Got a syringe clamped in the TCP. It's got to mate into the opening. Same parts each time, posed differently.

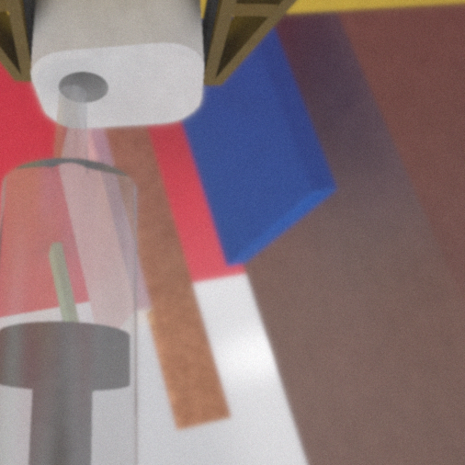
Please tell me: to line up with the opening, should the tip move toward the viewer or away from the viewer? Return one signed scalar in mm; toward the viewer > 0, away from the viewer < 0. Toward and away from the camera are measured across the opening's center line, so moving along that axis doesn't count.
-0.4
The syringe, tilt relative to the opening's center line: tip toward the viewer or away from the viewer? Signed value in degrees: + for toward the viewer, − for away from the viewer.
0
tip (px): [72, 93]
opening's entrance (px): [83, 87]

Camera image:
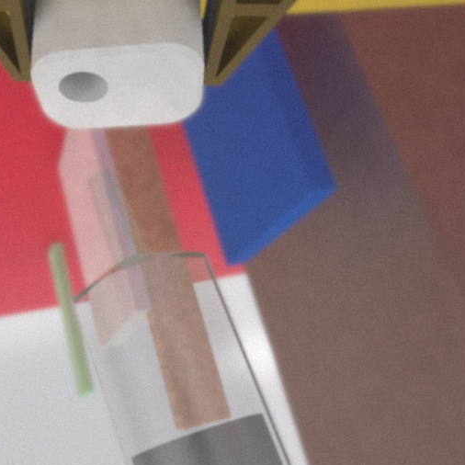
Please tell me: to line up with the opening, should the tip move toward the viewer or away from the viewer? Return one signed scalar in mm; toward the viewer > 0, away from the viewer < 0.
-1.2
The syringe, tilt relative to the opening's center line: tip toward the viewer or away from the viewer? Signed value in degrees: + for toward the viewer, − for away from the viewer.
2
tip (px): [100, 177]
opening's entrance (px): [83, 87]

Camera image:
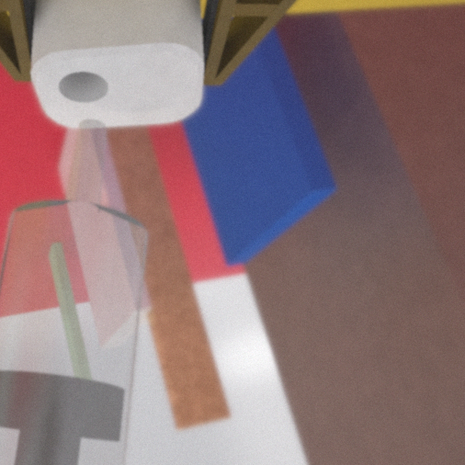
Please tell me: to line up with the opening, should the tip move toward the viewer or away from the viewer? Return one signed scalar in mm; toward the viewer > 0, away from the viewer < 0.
-1.4
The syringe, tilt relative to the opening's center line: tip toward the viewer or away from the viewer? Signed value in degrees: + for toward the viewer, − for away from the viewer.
1
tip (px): [92, 126]
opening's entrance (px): [83, 87]

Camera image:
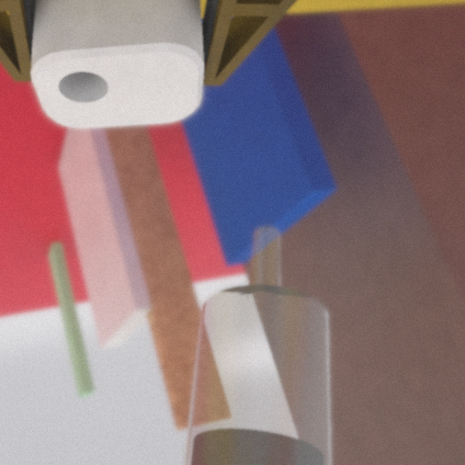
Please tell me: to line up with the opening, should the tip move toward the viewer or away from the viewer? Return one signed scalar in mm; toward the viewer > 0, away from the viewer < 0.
20.9
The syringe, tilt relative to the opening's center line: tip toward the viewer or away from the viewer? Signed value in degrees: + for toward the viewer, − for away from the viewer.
-15
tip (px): [267, 233]
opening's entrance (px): [83, 87]

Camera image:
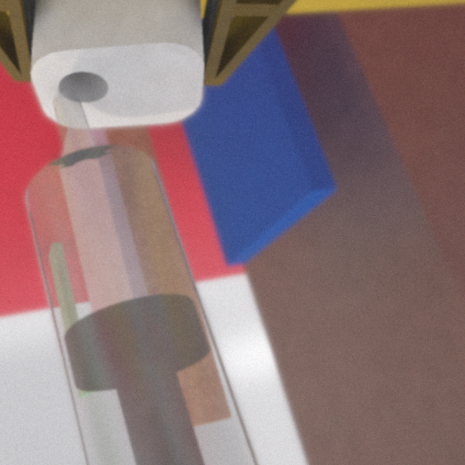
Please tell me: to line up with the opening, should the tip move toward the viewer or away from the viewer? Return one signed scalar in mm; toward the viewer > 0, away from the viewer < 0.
1.3
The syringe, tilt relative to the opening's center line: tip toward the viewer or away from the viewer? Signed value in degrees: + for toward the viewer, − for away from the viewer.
-7
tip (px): [65, 100]
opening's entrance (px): [83, 87]
